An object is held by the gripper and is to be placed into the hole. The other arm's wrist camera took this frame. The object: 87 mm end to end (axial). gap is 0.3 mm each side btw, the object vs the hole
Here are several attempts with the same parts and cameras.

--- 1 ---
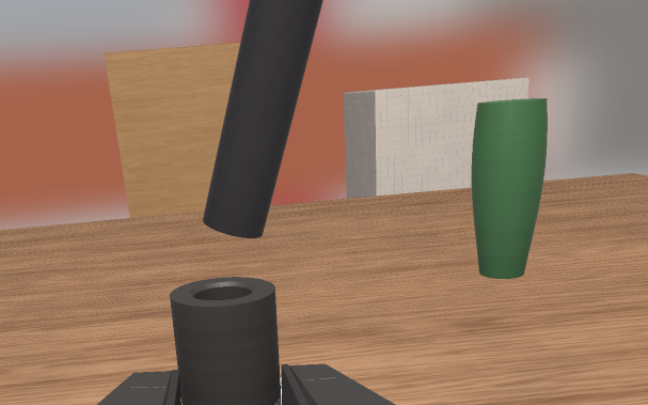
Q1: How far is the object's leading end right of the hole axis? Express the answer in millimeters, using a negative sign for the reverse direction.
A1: 3

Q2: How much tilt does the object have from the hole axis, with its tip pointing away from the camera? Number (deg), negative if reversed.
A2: 7

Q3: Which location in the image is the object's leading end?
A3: (232, 226)

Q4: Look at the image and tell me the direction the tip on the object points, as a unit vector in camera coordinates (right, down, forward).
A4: [-0.25, 0.88, 0.40]

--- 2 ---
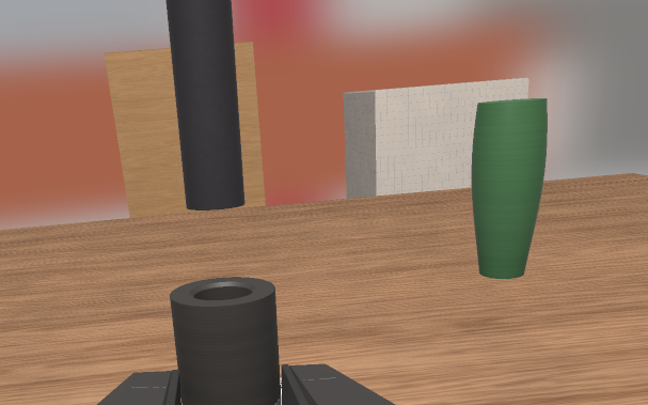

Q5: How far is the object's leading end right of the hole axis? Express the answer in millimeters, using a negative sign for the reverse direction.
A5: 0

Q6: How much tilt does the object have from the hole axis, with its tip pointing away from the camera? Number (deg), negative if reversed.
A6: 0

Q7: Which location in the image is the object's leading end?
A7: (215, 205)

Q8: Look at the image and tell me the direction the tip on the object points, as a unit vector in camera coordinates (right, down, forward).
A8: [0.06, 0.95, 0.32]

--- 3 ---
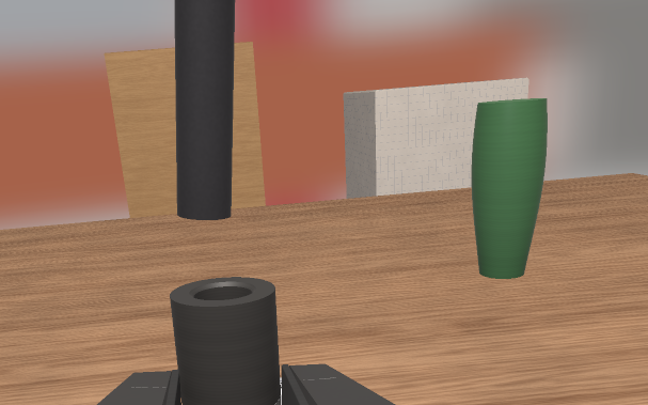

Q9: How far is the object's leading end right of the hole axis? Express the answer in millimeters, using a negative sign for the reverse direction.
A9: -2

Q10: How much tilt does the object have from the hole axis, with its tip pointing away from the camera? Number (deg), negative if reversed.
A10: 2

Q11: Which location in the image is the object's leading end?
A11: (204, 215)

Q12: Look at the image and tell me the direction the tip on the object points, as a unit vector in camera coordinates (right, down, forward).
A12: [-0.04, 0.94, 0.35]

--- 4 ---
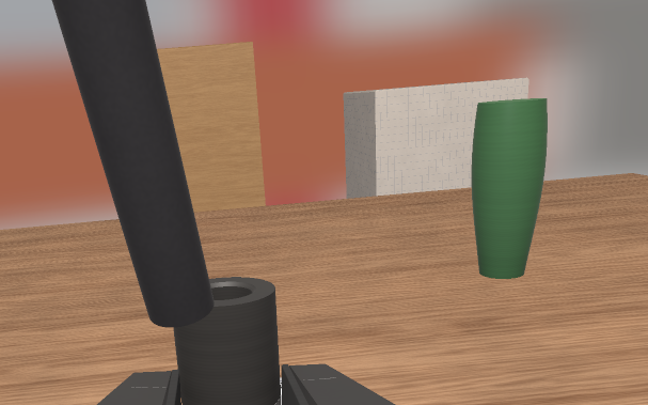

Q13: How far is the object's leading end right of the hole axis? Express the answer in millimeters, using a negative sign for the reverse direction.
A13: -7

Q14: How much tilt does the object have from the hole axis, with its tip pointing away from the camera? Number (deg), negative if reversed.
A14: 15

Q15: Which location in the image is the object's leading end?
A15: (181, 308)

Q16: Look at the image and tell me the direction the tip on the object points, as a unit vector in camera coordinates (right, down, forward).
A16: [0.14, 0.81, 0.56]
